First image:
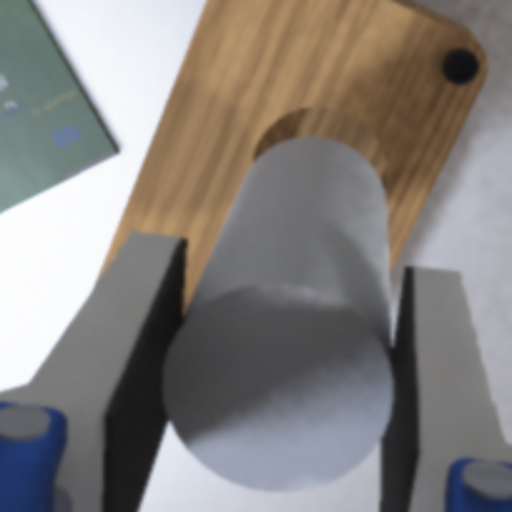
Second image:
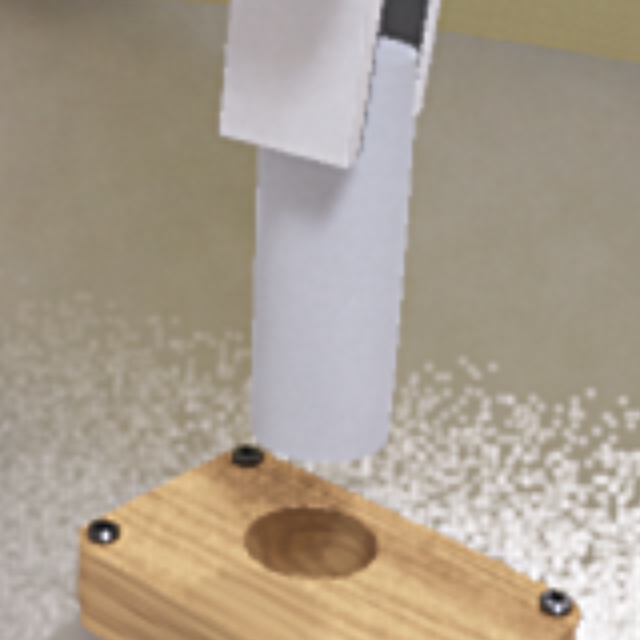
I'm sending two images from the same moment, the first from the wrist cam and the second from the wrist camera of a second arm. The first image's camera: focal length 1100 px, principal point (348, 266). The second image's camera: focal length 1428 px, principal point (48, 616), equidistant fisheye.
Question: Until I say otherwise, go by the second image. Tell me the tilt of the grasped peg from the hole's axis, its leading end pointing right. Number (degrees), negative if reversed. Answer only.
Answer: 0
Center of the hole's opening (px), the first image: (319, 173)
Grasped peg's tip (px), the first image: (312, 210)
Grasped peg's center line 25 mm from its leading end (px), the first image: (303, 257)
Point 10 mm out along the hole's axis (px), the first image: (316, 187)
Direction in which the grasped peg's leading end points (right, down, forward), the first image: [0.02, -0.33, 0.94]
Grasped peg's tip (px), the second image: (319, 428)
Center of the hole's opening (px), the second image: (310, 542)
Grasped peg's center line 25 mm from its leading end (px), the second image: (327, 303)
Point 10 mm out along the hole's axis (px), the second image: (314, 497)
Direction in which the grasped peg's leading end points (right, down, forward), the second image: [0.03, 0.81, 0.58]
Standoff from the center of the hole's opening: 24.8 mm
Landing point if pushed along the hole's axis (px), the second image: (310, 542)
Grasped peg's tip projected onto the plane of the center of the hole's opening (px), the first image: (319, 173)
